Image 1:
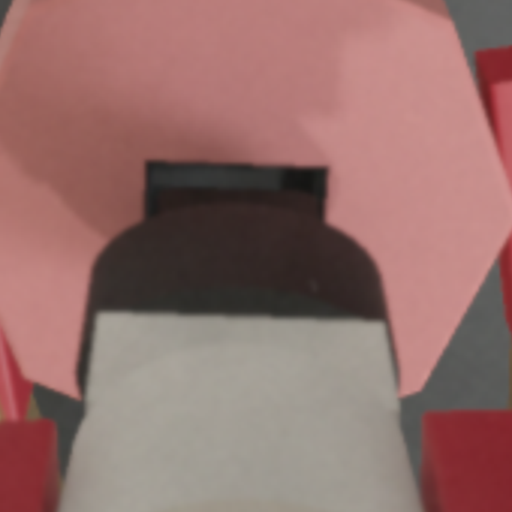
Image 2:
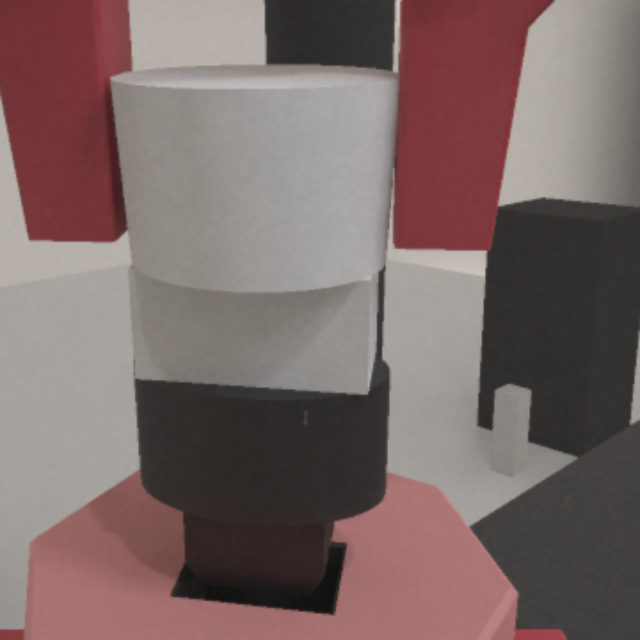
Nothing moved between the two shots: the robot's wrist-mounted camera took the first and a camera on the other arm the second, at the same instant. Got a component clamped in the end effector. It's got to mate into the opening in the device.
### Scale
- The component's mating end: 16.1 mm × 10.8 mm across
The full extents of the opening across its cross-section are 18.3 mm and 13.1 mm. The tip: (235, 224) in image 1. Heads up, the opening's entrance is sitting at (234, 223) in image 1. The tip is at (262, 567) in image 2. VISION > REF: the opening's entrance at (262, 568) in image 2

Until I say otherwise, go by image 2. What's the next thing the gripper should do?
It's lined up and straight, so guide it straight in.
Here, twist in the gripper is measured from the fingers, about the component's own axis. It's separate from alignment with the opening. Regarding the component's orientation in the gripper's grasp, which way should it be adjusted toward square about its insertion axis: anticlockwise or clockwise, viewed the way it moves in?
Anticlockwise
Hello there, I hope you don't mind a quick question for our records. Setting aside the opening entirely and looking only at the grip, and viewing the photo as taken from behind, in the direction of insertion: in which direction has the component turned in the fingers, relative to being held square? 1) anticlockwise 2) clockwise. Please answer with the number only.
2
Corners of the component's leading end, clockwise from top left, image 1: (176, 186), (297, 190), (293, 262), (173, 258)
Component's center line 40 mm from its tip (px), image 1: (240, 476)
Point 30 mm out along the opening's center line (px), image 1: (237, 398)
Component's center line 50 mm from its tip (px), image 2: (256, 156)
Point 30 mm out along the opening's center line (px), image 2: (258, 338)
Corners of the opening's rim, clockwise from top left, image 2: (202, 530), (343, 544), (331, 612), (174, 594)
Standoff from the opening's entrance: 0 mm
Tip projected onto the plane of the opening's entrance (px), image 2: (262, 569)
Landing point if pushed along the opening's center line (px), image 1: (235, 224)
